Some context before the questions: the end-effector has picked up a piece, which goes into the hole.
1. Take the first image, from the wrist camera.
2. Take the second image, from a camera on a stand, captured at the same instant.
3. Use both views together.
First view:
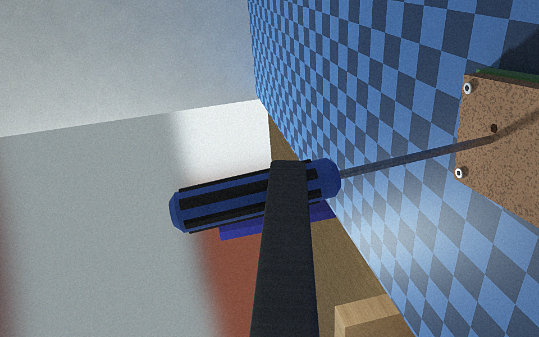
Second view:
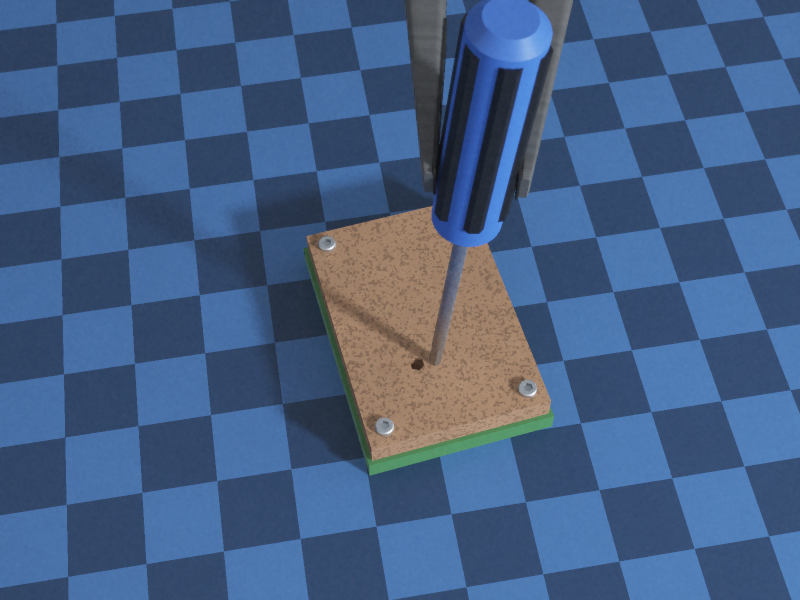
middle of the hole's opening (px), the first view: x=494, y=128
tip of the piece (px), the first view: x=490, y=139
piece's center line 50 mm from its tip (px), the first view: x=386, y=163
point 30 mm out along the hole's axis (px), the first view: x=433, y=139
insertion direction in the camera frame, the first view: [0.97, -0.17, 0.16]
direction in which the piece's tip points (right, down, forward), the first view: [0.97, -0.22, 0.08]
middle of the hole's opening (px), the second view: x=417, y=363
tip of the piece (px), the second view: x=434, y=360
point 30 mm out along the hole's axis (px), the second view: x=417, y=311
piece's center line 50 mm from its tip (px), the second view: x=454, y=273
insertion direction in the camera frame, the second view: [0.01, 0.54, 0.84]
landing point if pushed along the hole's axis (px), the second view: x=434, y=361
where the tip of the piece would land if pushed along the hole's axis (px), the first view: x=491, y=139

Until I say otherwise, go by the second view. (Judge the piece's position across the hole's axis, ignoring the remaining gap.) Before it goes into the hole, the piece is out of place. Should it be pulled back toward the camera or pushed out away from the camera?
Pulled back

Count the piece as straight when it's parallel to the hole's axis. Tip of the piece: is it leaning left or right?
Left.

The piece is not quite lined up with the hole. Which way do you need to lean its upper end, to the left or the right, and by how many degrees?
To the left, 5.1°

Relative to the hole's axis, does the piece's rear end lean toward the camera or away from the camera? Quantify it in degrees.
toward, 1.5°

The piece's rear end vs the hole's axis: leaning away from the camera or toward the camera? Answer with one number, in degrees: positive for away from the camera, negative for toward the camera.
-1.5

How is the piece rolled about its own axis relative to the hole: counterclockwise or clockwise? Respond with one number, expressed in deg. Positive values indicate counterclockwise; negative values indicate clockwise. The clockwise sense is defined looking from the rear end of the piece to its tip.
-20.9

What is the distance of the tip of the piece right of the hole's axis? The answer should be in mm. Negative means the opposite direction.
5

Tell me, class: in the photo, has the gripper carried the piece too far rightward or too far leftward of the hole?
It has carried it too far rightward.
